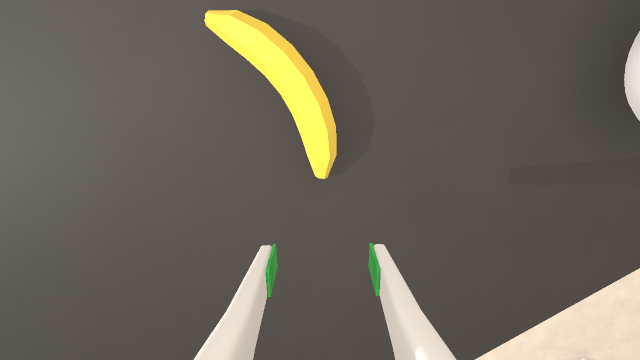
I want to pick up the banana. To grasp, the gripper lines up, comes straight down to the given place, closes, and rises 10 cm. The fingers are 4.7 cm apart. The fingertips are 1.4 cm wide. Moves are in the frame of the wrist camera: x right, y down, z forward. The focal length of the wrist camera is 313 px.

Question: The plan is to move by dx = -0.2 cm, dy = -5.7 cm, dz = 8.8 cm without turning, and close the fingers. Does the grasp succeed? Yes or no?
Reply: Yes

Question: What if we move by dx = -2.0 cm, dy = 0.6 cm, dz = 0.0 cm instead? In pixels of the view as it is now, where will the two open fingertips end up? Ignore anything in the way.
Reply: (236, 267) and (328, 266)

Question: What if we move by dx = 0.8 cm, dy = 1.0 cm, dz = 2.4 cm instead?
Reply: (296, 263) and (377, 262)
